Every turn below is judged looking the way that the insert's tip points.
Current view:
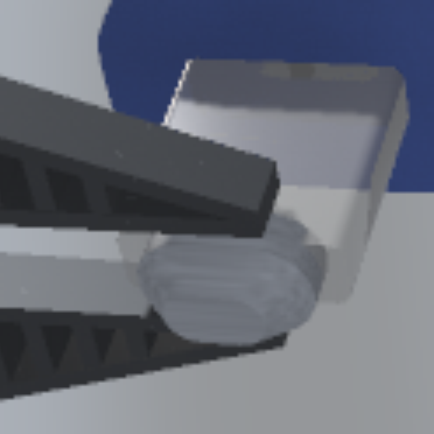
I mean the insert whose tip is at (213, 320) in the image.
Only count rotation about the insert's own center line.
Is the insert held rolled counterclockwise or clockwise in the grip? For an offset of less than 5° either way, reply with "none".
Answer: none
